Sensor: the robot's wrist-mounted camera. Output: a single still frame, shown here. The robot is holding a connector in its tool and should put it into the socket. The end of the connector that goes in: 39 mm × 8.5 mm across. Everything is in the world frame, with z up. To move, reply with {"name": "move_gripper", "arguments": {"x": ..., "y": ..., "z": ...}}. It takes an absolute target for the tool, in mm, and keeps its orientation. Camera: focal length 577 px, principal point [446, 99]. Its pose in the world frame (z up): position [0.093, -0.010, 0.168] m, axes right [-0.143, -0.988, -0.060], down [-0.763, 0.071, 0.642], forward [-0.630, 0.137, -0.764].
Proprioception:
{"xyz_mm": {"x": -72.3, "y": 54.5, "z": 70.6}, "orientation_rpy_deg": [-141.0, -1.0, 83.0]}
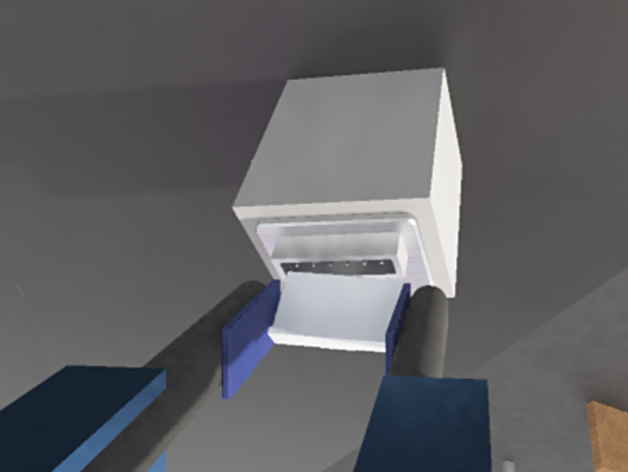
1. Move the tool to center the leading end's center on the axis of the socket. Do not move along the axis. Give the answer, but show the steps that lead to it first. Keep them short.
Now at {"x": -72.3, "y": 54.5, "z": 70.6}
Move by {"x": 0.5, "y": 4.0, "z": 0.0}
x: -72.3 + 0.5 = -71.8
y: 54.5 + 4.0 = 58.5
z: 70.6 + 0.0 = 70.6
So: {"name": "move_gripper", "arguments": {"x": -71.8, "y": 58.5, "z": 70.6}}
